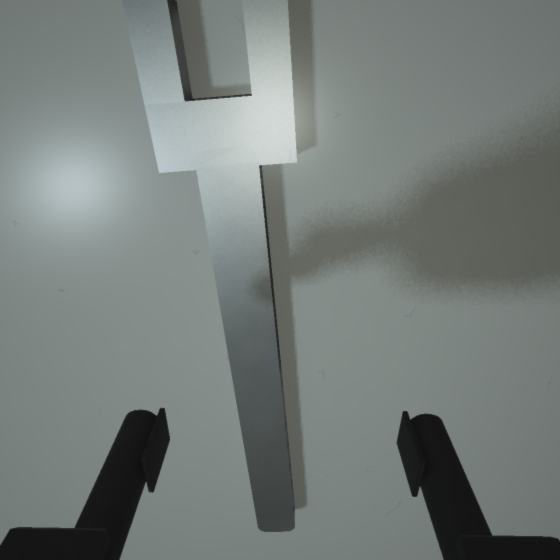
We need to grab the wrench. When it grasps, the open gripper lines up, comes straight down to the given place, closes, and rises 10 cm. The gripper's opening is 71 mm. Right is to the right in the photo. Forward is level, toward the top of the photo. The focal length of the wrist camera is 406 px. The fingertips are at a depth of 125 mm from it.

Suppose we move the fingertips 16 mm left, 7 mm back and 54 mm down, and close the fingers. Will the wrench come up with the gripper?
No.

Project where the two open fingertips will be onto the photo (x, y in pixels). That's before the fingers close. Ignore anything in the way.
[166, 337] and [329, 339]

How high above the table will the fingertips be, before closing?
19 mm

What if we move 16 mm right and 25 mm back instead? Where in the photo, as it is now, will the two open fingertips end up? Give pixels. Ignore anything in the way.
[223, 477] and [435, 480]

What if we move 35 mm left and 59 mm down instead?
[123, 317] and [286, 319]

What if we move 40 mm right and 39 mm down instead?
[296, 346] and [477, 348]

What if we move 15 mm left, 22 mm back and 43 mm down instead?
[166, 380] and [332, 382]

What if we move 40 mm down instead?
[194, 343] and [374, 345]
